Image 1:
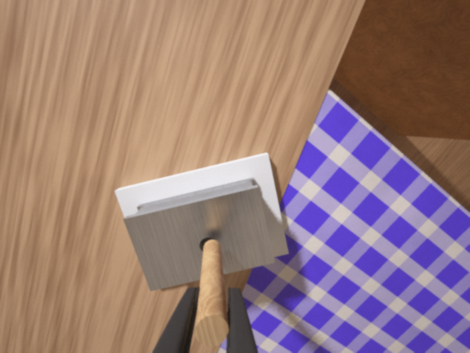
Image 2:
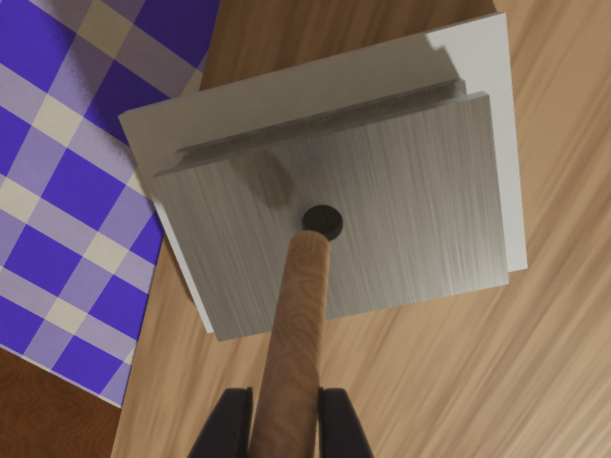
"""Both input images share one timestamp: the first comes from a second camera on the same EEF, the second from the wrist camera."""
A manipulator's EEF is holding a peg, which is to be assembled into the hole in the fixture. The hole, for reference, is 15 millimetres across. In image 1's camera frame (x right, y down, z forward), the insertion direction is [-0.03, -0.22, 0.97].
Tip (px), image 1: (212, 248)
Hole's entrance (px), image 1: (208, 245)
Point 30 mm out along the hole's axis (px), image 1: (204, 266)
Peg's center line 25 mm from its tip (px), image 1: (212, 262)
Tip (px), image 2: (309, 247)
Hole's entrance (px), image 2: (322, 224)
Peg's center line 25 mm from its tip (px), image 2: (302, 296)
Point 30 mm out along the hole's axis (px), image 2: (323, 265)
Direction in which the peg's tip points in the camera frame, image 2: [0.09, -0.55, 0.83]
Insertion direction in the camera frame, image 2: [0.02, -0.42, 0.91]
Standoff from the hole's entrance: 1.11 cm
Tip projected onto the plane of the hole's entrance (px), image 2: (309, 233)
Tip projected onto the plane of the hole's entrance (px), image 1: (213, 241)
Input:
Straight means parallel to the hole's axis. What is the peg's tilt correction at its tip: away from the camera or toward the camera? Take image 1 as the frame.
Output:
The tip needs 9° toward the camera.
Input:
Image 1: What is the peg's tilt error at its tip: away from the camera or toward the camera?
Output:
The tip is off by 9° away from the camera.
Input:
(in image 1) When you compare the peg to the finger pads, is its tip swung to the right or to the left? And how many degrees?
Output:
Left, 5°
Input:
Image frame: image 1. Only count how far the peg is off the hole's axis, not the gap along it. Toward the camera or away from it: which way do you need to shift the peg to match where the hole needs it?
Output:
Away
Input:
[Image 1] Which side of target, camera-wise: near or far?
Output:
Near.
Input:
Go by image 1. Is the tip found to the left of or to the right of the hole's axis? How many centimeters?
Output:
Right, 0.39 cm
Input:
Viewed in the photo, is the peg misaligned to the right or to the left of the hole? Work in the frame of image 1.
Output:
Right
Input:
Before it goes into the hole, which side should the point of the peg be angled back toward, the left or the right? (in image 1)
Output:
It should be angled back toward the right.
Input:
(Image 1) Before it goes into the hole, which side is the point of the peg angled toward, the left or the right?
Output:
It's angled toward the left.
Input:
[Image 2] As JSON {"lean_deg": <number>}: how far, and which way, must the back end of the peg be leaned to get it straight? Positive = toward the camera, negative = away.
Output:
{"lean_deg": 8}
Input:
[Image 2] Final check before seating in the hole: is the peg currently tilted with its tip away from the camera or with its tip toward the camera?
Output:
It is tilted with its tip 8° toward the camera.
